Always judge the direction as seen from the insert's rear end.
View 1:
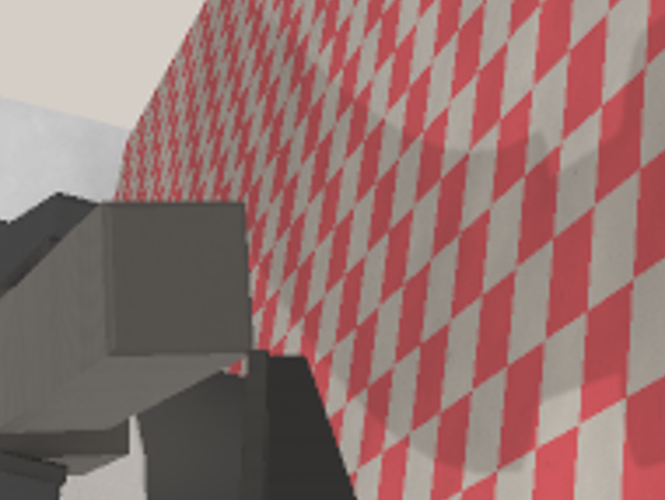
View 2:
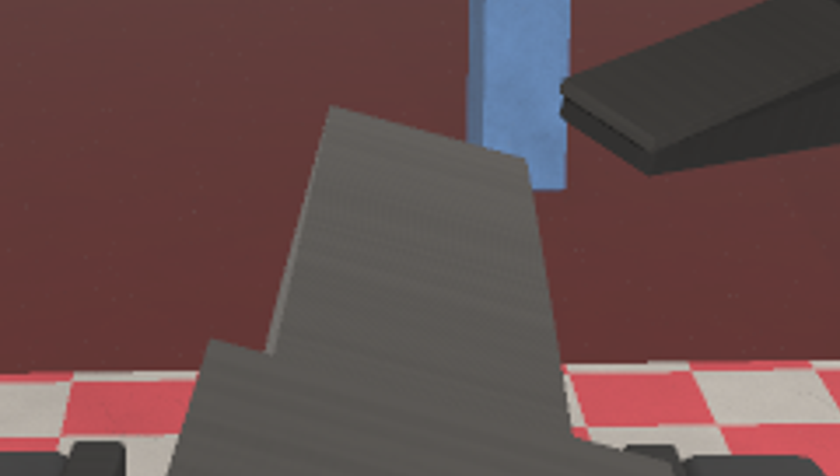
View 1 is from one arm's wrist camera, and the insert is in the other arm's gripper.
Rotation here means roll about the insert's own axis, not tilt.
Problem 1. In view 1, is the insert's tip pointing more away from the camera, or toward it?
Toward
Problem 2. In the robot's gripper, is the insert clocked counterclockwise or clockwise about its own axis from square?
Clockwise
